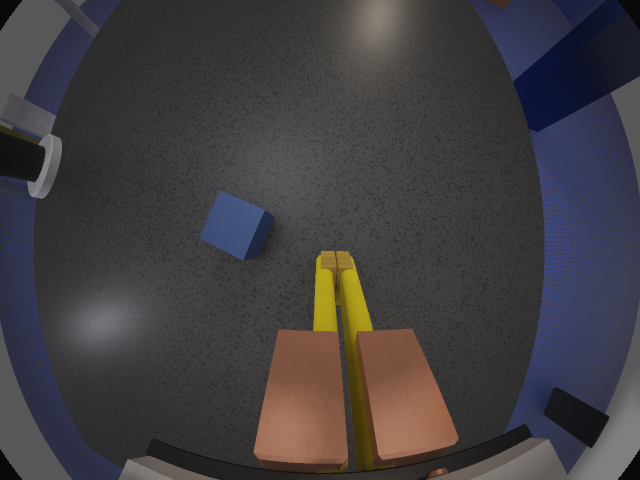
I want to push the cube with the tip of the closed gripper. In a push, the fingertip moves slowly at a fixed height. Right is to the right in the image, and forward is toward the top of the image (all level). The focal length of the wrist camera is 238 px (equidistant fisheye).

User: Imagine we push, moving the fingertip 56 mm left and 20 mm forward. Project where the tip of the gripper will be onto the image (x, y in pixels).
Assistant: (246, 237)

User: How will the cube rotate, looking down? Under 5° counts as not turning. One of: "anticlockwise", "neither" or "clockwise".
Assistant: clockwise

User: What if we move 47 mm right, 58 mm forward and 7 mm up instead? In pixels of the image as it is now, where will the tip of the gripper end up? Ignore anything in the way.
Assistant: (408, 177)

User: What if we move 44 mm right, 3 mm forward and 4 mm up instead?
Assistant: (404, 263)
